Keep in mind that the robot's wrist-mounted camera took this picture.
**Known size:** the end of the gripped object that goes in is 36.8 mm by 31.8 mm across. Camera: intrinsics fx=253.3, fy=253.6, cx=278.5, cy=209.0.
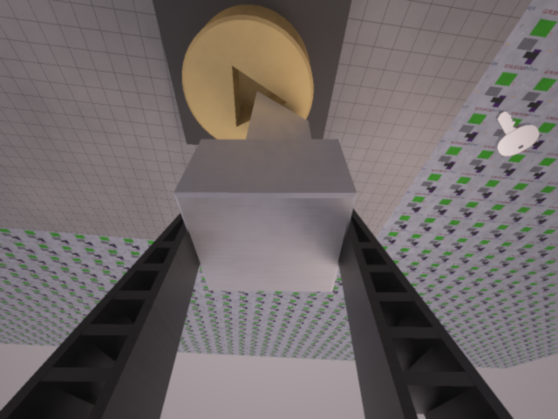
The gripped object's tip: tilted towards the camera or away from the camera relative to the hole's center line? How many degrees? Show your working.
Tip at [275, 120]
50 mm back along its center line: [273, 160]
If it were straight, that would be at [272, 167]
The difference has a component of 6.7 px towards the camera
At about 1.6 px/mm, that's 6.7 / 1.6 = 4.2 mm
Its tail end leans asin(4.2 / 50) = 5° that way, so its tip points away from the camera
So: away, 5°
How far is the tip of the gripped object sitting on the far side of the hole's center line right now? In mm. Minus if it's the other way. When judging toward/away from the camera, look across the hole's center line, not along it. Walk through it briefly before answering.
Tip at [275, 120], hole at [251, 100]
Gap along the axis ≈ 4.5 mm
Pushed straight in, it lands at [275, 117]
Its miss has a component of 12.7 px away from the camera
Scale that way ≈ 1.5 px/mm
Offset = 12.7 / 1.5 = 8.5 mm
So: 8.5
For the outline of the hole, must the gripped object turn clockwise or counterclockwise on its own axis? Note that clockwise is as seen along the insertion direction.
clockwise
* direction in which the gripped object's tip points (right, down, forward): [0.01, -0.67, 0.74]
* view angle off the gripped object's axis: 23°
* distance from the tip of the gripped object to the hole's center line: 18.5 mm
